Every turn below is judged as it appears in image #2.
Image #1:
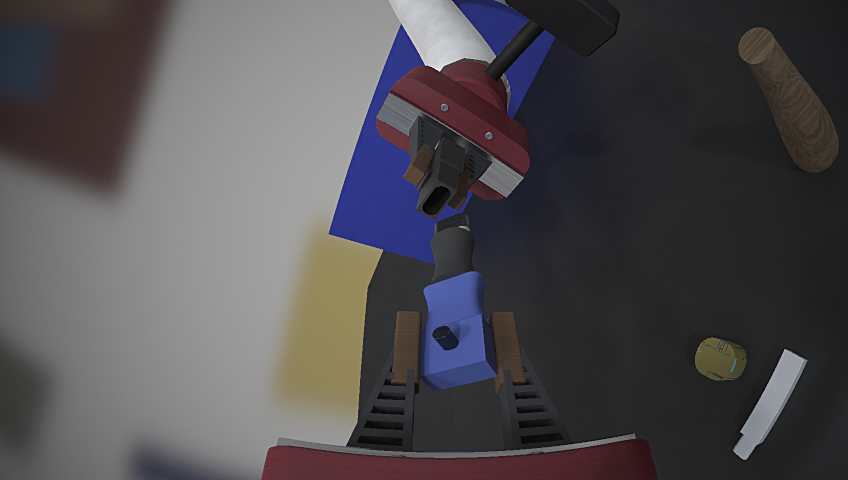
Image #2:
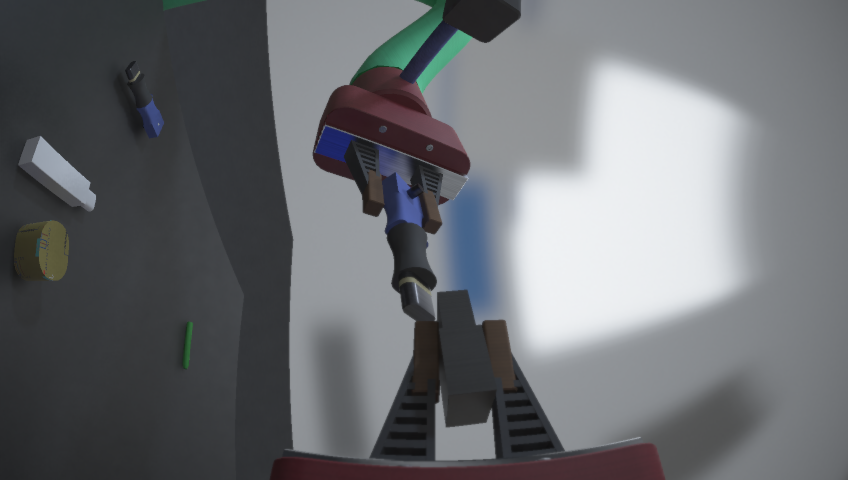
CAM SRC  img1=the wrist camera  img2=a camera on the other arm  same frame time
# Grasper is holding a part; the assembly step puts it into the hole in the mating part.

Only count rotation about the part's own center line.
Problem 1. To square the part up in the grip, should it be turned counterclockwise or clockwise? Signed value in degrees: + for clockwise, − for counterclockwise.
-27.4
